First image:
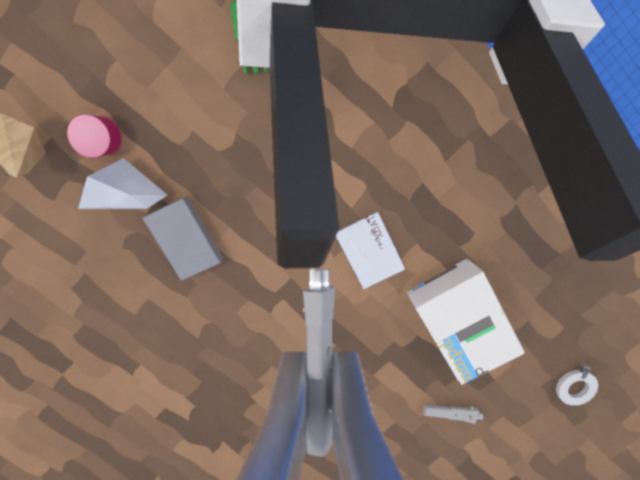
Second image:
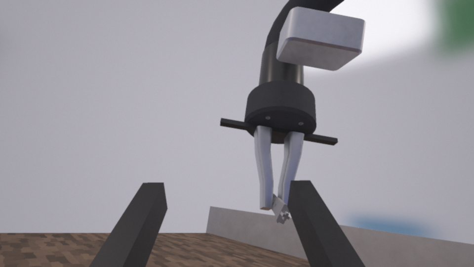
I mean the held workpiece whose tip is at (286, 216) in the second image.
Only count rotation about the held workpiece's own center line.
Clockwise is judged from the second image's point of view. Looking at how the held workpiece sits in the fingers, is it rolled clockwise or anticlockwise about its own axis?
Clockwise
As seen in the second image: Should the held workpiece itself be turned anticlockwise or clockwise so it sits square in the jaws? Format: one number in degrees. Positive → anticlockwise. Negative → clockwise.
18
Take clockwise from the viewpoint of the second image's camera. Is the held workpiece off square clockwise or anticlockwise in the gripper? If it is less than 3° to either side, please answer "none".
Clockwise
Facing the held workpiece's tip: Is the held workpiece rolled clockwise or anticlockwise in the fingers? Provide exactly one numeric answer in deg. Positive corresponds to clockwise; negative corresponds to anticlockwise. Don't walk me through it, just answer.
18
